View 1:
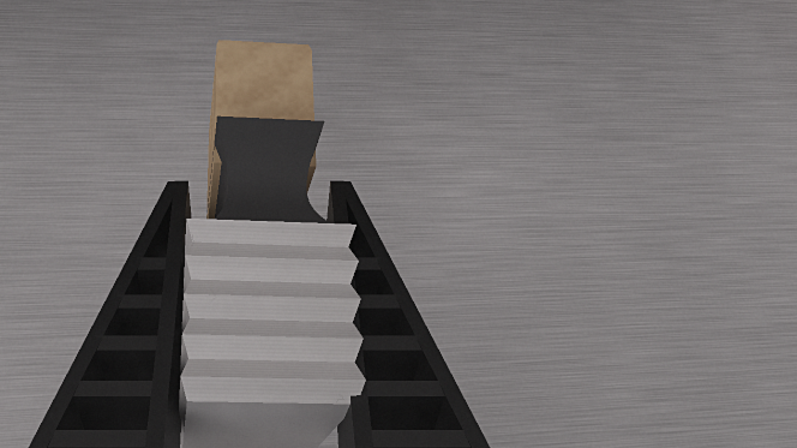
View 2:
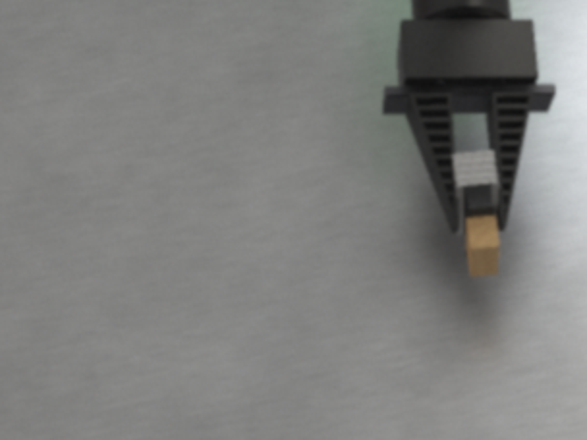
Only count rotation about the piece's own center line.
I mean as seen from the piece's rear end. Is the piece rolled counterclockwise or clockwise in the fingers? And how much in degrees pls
6° clockwise
